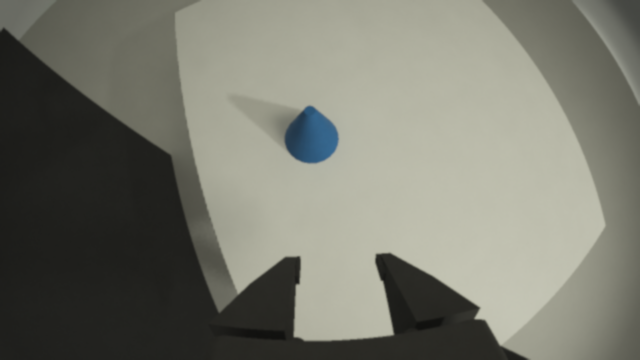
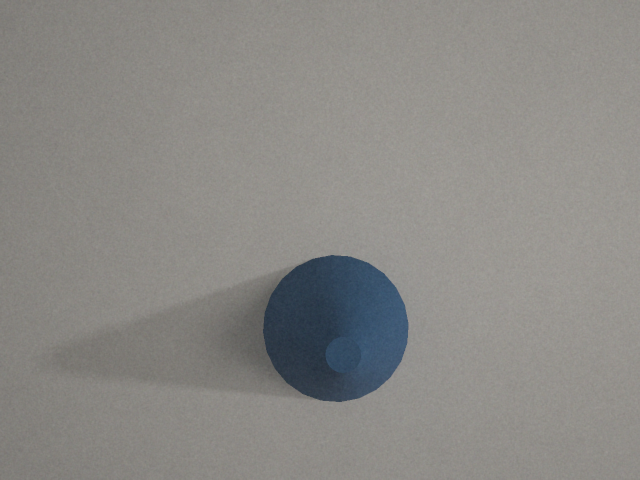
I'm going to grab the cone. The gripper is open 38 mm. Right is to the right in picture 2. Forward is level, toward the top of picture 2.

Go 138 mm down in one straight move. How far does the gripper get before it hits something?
All the way
